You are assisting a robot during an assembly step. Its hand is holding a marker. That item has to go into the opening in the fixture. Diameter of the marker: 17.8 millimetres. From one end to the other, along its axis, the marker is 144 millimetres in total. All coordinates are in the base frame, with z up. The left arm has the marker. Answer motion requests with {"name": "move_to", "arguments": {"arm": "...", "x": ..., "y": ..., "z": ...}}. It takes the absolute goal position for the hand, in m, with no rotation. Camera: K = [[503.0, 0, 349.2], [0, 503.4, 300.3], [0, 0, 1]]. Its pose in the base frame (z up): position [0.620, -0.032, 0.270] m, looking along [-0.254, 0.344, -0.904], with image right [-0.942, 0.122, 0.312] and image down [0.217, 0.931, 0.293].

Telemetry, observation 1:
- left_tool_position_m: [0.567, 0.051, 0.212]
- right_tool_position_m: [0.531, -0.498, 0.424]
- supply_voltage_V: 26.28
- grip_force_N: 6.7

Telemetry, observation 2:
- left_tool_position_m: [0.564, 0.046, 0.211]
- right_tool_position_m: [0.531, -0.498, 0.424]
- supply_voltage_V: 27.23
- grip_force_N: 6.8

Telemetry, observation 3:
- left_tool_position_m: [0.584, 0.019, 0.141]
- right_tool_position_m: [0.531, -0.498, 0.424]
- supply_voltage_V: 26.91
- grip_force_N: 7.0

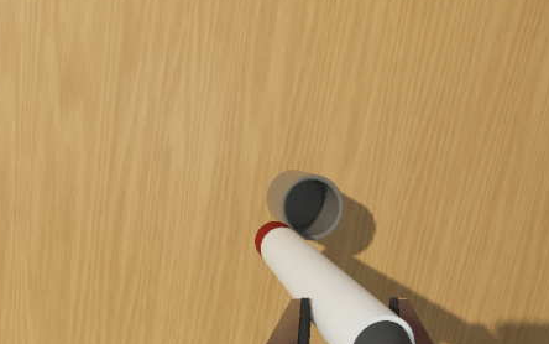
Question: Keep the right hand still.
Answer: {"name": "move_to", "arguments": {"arm": "right", "x": 0.531, "y": -0.498, "z": 0.424}}
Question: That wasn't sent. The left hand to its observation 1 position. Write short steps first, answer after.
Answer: Now at [0.584, 0.019, 0.141]
Move by [-0.017, 0.032, 0.071]
x: 0.584 - 0.017 = 0.567
y: 0.019 + 0.032 = 0.051
z: 0.141 + 0.071 = 0.212
Answer: {"name": "move_to", "arguments": {"arm": "left", "x": 0.567, "y": 0.051, "z": 0.212}}
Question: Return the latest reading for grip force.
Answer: 7.0 N
